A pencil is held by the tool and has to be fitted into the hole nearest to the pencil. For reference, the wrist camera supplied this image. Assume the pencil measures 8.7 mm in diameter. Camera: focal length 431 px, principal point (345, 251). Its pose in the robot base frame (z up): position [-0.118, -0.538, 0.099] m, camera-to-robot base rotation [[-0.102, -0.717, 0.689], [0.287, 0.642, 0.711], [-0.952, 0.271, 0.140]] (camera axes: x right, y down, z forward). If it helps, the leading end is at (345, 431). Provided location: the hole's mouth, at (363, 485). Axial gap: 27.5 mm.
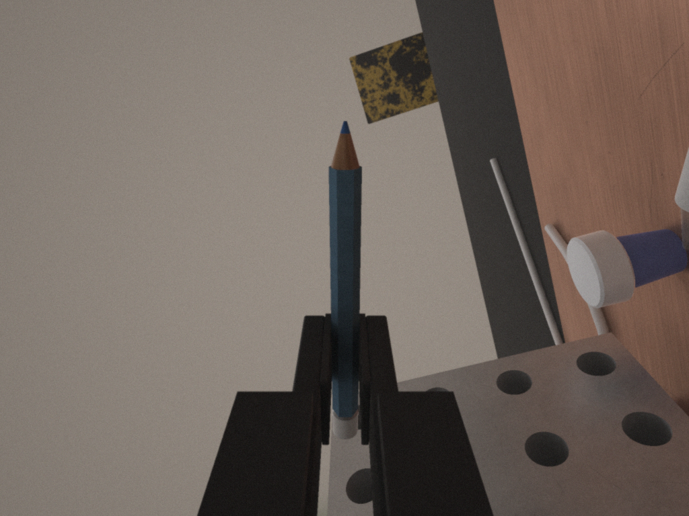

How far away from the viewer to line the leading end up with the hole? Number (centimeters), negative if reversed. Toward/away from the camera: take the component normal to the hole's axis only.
-0.02

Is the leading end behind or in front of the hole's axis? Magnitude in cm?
0.02 cm behind

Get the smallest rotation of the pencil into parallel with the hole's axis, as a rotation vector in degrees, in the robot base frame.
[-16, -7, -1]

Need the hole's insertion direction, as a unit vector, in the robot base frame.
[-0.37, 0.93, 0.00]

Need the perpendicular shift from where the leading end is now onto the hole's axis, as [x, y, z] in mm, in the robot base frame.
[-0.7, -0.3, 1.5]

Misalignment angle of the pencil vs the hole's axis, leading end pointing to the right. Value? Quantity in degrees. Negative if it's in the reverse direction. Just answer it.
-17

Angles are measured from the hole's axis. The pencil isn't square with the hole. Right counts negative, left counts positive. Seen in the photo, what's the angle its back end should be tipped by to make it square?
17°

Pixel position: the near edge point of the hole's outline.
(370, 501)

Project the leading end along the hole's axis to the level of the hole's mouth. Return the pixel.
(367, 482)

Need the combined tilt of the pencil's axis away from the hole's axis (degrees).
18
